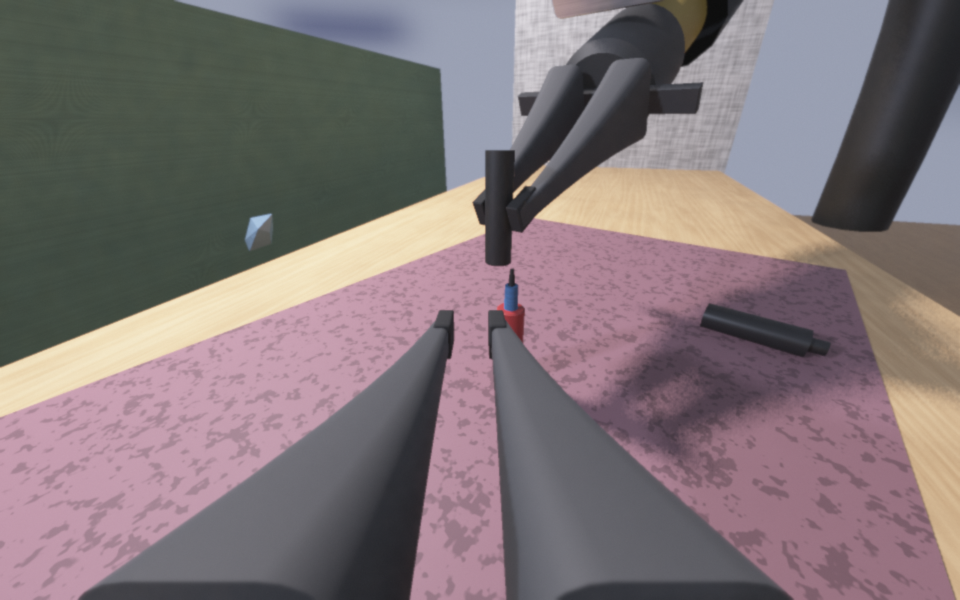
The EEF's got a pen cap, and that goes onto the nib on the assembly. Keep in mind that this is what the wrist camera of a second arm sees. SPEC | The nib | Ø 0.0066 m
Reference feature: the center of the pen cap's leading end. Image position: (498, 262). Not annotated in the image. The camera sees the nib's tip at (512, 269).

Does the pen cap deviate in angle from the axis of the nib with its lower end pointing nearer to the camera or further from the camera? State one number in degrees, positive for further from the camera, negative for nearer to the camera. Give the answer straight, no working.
-2

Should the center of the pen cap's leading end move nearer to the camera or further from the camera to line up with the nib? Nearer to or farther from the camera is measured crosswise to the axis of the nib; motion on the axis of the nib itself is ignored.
Nearer
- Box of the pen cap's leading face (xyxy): [485, 258, 511, 266]
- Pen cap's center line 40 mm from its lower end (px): (499, 168)
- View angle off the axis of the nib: 68°
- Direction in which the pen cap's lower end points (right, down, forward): [0.00, 0.91, 0.42]

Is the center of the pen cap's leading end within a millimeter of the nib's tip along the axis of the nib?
Yes
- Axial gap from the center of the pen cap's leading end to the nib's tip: 0.8 mm
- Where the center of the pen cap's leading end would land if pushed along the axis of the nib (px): (498, 264)
